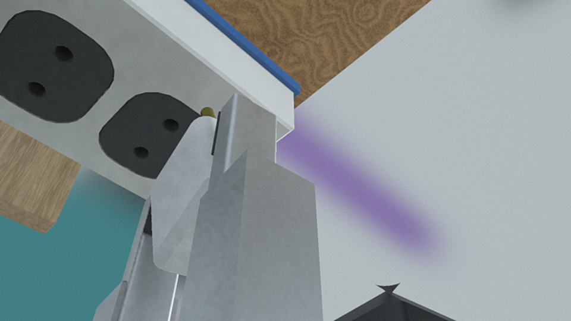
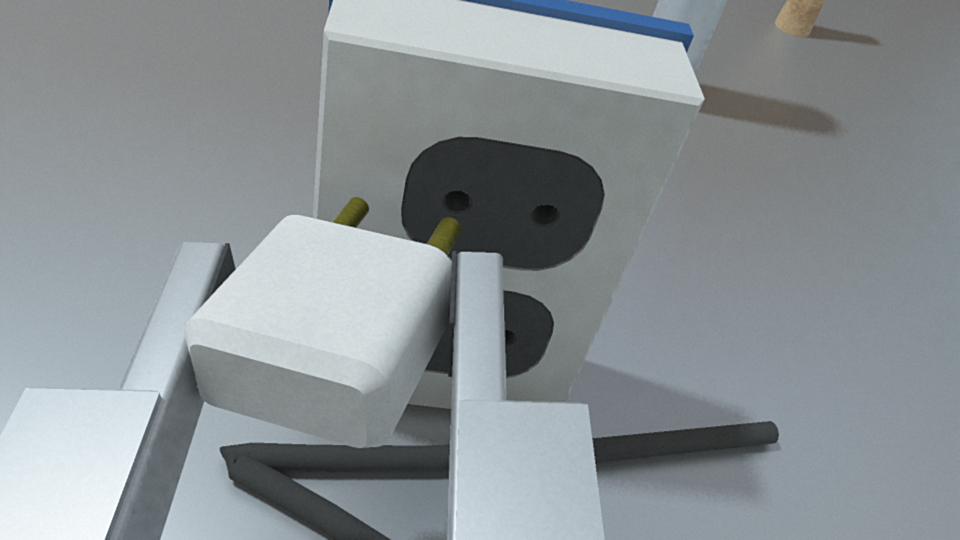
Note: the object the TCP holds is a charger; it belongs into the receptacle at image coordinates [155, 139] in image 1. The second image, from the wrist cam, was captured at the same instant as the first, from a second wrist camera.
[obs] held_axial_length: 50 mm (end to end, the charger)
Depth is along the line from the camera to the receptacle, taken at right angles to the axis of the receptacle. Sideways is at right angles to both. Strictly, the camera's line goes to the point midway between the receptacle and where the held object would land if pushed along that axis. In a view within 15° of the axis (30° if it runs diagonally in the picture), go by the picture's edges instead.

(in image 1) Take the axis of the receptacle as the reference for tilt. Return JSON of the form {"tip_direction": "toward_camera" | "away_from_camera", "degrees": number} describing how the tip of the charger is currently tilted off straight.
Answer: {"tip_direction": "away_from_camera", "degrees": 15}
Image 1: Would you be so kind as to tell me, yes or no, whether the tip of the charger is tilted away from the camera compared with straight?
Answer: Yes
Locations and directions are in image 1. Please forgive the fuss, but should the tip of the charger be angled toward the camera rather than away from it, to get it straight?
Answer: Yes
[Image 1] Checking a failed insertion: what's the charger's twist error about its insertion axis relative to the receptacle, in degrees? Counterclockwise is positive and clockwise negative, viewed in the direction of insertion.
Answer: 8°
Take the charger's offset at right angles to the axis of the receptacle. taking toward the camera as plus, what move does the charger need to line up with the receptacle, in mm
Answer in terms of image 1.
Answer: -16.9 mm
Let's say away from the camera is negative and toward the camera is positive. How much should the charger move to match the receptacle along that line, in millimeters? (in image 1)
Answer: -16.9 mm
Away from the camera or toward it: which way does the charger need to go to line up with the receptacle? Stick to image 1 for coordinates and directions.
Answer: away
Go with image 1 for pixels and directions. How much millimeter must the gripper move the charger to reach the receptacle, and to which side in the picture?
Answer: 11.7 mm to the left
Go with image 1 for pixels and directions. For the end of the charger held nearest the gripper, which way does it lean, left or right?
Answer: right
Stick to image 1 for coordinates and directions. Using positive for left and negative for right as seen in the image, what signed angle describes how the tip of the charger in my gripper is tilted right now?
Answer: 11°
